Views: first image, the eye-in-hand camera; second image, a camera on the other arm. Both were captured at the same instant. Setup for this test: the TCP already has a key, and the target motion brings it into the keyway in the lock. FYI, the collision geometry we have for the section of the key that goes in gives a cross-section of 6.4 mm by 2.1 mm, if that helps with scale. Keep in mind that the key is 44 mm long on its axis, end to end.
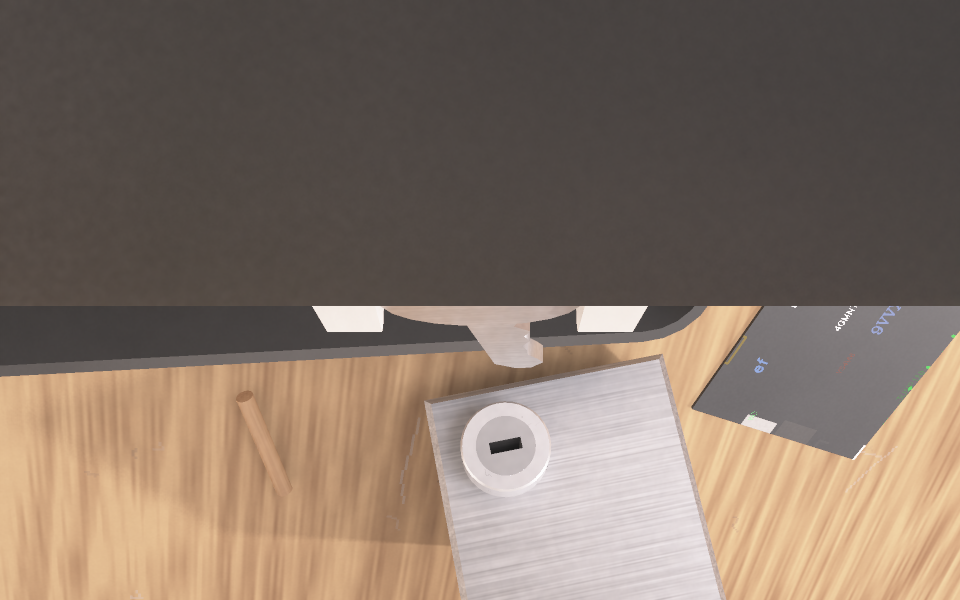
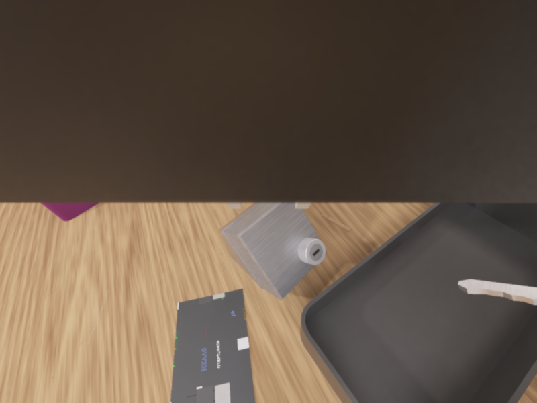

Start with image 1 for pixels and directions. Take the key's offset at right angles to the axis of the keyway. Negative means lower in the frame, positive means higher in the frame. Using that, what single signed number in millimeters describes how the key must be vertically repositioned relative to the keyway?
+3.7 mm

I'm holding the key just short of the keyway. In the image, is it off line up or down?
down

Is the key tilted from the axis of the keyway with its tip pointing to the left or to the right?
Right

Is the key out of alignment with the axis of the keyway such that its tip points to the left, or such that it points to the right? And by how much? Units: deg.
Right, 8 degrees

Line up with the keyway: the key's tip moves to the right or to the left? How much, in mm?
Left, 1.1 mm

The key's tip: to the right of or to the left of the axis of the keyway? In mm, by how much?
Right, 1.1 mm

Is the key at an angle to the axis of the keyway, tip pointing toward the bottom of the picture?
No

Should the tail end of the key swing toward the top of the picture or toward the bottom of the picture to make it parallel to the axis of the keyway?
Up

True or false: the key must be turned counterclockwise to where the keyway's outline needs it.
True

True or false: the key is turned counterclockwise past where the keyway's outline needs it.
False
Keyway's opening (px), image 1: (505, 445)
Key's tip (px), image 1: (523, 359)
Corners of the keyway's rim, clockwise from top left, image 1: (488, 443), (520, 436), (522, 448), (491, 454)
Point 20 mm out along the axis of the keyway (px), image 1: (507, 427)
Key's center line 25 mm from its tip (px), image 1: (494, 310)
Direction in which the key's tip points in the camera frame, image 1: [0.16, 0.26, 0.95]
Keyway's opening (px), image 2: (316, 252)
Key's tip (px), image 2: (459, 285)
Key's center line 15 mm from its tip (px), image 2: (514, 293)
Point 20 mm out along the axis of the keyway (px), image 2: (336, 257)
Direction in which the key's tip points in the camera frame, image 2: [-0.58, 0.11, 0.81]
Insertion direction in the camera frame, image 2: [-0.48, 0.01, 0.87]
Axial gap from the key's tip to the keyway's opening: 87.4 mm
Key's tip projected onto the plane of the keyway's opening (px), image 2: (313, 248)
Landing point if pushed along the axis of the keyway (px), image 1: (511, 463)
